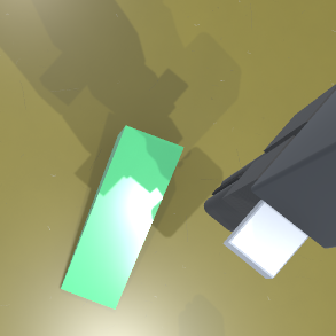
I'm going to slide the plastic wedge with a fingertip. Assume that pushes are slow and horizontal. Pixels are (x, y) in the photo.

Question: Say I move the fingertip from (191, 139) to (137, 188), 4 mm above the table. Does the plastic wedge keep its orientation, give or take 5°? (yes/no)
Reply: yes
